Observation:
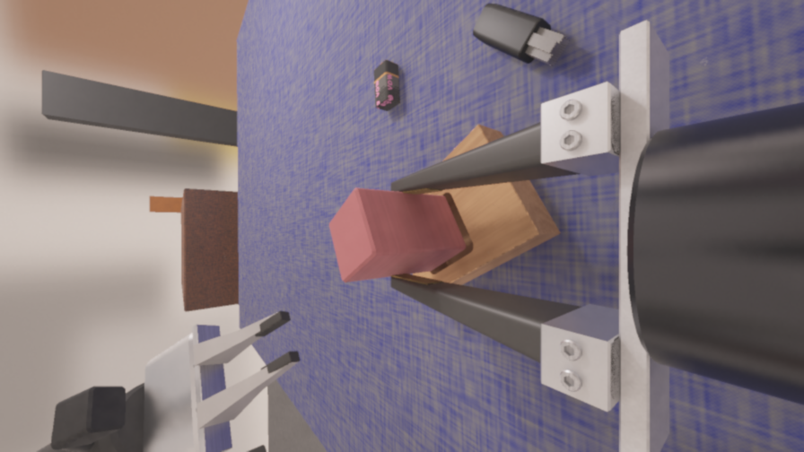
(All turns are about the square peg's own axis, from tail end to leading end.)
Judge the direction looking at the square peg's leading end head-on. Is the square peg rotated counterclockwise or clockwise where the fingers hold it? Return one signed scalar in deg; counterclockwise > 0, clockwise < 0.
-30
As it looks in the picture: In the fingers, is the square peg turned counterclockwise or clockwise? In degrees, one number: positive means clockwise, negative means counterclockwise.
-30
